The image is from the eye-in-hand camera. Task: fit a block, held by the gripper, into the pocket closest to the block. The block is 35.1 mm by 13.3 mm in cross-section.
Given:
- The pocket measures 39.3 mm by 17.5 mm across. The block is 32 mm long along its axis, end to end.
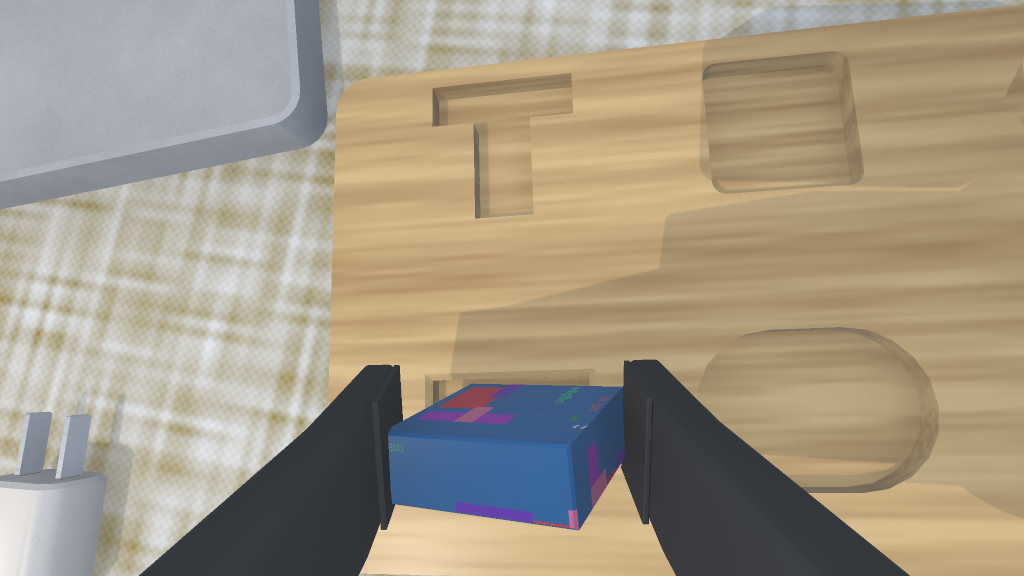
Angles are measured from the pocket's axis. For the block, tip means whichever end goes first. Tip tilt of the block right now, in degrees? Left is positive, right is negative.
-17°

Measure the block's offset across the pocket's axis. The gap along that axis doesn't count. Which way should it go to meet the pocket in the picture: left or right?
Left

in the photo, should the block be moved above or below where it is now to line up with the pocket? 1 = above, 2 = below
2

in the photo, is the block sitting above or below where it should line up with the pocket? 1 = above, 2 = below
1

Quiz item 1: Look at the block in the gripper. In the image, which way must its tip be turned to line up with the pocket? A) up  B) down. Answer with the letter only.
B
